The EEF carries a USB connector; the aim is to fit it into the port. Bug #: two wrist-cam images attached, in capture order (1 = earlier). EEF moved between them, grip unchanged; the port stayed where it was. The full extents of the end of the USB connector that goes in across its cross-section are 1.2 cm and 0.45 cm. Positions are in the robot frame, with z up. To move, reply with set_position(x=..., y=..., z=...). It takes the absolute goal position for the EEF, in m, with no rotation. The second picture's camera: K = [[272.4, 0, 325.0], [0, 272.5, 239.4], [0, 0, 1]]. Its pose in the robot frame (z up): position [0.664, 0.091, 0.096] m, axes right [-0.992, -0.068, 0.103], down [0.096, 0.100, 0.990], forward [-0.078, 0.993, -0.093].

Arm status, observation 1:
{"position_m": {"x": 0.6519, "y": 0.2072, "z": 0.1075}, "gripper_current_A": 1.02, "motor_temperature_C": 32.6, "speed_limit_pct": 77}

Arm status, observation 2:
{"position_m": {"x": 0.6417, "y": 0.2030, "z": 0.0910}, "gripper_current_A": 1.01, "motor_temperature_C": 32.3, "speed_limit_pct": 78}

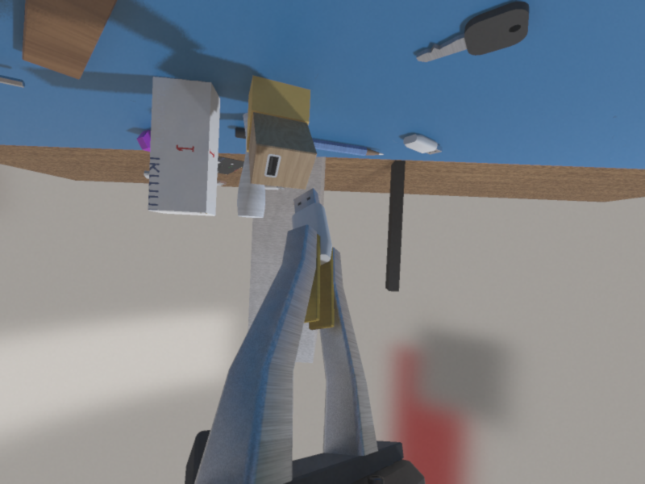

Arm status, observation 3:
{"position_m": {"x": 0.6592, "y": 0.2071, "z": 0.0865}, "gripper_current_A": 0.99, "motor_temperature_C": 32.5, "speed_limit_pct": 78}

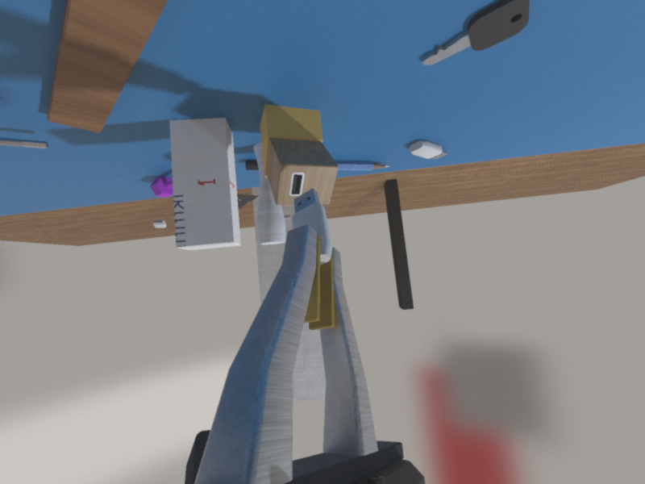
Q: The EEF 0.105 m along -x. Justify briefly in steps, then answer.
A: Now at {"x": 0.6592, "y": 0.2071, "z": 0.0865}
Move by {"x": -0.1050, "y": 0.0000, "z": 0.0000}
x: 0.6592 - 0.1050 = 0.5542
y: 0.2071 + 0.0000 = 0.2071
z: 0.0865 + 0.0000 = 0.0865
Answer: set_position(x=0.5542, y=0.2071, z=0.0865)

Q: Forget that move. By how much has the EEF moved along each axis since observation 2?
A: {"x": 0.0175, "y": 0.0041, "z": -0.0045}
